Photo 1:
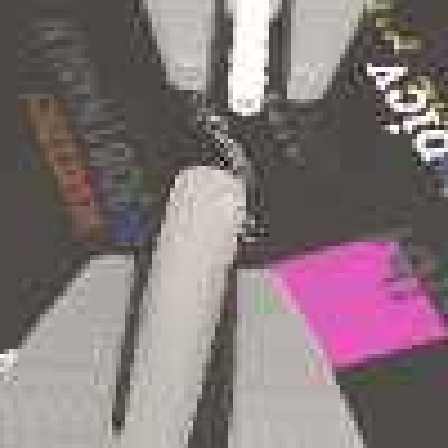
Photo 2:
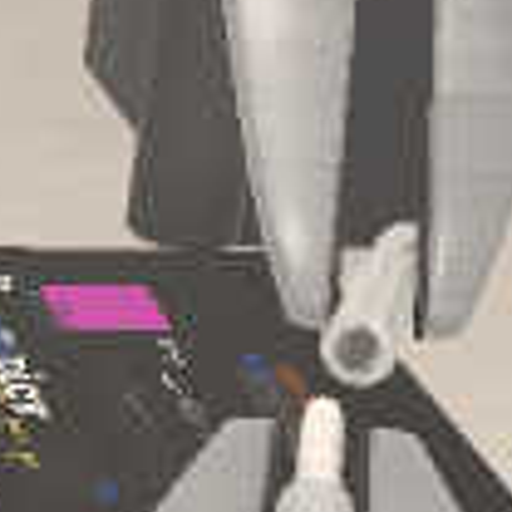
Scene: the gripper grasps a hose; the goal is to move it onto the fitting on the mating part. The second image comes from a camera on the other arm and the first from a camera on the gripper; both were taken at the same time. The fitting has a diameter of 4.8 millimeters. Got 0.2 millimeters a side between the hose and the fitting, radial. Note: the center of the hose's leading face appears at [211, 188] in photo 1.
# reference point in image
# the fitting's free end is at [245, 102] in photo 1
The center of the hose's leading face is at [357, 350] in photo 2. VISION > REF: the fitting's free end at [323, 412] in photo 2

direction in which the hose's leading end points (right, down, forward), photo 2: [-0.22, 0.32, -0.92]
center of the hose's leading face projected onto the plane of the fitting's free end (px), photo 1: [219, 101]

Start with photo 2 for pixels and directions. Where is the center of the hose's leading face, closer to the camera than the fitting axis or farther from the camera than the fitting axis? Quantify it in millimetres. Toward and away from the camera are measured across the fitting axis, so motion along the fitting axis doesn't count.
farther, 0.2 mm
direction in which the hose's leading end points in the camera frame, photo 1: [0.24, -0.82, 0.53]

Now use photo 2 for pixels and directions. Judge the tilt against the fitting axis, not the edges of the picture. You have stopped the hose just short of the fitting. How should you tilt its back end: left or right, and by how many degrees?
Left, 7°

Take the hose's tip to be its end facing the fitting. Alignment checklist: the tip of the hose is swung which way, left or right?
left
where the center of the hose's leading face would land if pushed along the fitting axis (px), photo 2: [354, 416]
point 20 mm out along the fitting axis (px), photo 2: [330, 330]
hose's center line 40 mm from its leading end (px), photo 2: [400, 266]
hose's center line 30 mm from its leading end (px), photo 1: [155, 402]
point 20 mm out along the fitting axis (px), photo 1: [237, 215]

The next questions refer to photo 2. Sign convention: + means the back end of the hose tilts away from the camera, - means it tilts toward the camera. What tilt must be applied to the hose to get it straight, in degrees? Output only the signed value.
-9

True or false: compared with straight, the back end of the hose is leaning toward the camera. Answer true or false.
false

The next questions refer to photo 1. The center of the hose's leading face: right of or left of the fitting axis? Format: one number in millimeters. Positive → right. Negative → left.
-3.3

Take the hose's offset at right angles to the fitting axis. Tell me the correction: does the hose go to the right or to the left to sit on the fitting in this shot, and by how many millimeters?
To the right, 3.3 millimeters
